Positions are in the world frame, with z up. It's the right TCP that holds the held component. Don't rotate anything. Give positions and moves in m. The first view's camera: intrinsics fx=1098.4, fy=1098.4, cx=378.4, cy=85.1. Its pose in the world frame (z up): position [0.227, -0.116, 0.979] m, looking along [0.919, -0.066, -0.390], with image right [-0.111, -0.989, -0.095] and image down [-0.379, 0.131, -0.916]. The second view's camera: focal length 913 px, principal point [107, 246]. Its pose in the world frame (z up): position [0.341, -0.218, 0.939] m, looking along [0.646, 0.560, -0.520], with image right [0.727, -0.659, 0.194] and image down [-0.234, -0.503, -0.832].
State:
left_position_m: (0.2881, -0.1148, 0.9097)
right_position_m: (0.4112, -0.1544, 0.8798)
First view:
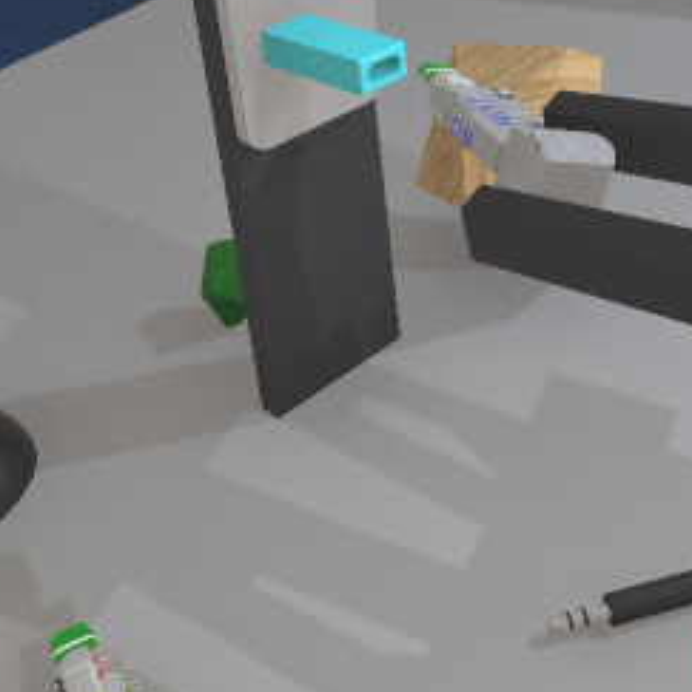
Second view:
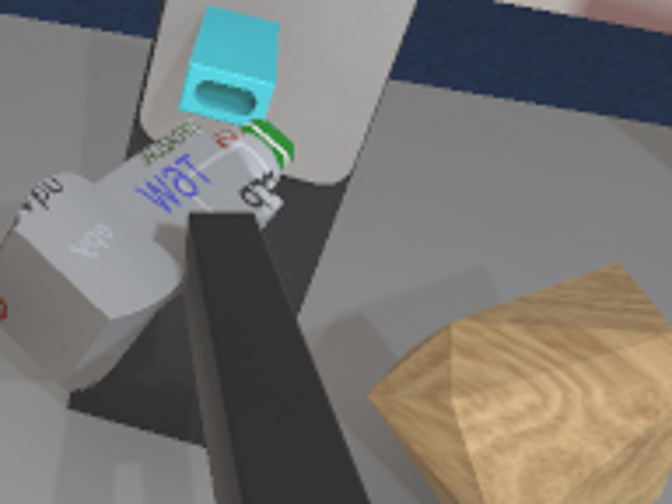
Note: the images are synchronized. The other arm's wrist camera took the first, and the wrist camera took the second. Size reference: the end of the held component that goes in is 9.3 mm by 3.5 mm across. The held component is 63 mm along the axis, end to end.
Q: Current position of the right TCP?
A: (0.4112, -0.1544, 0.8798)

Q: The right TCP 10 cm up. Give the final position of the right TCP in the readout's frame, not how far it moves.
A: (0.4112, -0.1544, 0.9798)
